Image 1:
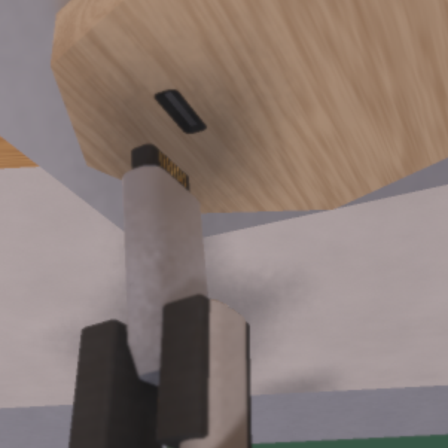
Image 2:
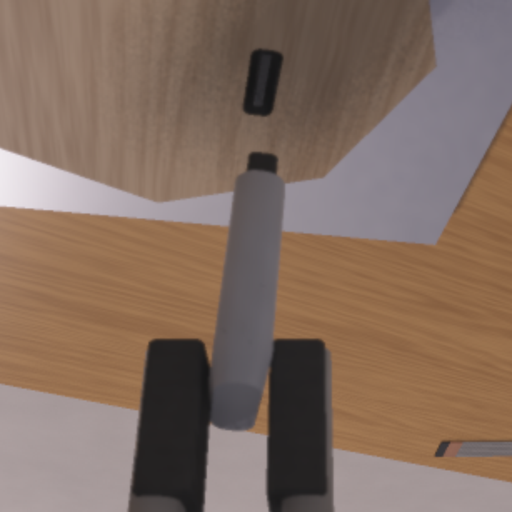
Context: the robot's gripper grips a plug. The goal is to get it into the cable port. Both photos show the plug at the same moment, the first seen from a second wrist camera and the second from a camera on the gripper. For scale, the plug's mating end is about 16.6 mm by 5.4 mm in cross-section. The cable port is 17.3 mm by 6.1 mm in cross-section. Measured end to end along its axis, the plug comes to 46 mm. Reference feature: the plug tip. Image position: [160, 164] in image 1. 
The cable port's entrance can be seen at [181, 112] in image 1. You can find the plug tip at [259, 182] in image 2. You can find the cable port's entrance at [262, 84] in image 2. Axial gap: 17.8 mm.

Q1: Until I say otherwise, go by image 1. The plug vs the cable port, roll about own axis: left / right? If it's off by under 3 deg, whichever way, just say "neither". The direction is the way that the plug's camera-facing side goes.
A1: neither
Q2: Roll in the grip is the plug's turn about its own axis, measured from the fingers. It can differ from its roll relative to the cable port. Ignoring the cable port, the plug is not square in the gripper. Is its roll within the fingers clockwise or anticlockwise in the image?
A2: Clockwise
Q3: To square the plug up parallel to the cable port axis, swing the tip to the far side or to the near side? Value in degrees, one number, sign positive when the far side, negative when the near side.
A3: -1
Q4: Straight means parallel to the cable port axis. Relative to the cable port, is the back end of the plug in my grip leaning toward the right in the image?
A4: Yes
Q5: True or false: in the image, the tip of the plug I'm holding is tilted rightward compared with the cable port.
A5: False
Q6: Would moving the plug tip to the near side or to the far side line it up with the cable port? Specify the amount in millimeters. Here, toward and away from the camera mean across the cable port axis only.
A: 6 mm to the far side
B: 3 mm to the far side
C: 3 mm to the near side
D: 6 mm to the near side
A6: A
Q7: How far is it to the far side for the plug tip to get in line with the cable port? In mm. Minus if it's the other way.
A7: 6
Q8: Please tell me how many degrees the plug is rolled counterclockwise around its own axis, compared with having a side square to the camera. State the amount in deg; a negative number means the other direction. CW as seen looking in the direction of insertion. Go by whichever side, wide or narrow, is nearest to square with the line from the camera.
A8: 28
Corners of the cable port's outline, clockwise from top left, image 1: [150, 94], [175, 87], [209, 129], [186, 135]
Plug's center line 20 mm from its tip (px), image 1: [166, 251]
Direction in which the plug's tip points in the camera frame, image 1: [-0.11, -0.88, 0.45]
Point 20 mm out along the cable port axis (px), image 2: [260, 164]
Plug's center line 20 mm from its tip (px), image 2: [250, 270]
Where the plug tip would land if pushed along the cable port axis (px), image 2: [261, 112]
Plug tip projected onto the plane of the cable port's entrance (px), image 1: [162, 94]
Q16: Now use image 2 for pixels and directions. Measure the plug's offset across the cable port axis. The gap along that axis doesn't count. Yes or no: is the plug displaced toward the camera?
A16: No
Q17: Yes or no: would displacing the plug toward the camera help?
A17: Yes
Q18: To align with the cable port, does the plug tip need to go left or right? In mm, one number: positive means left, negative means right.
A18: 0
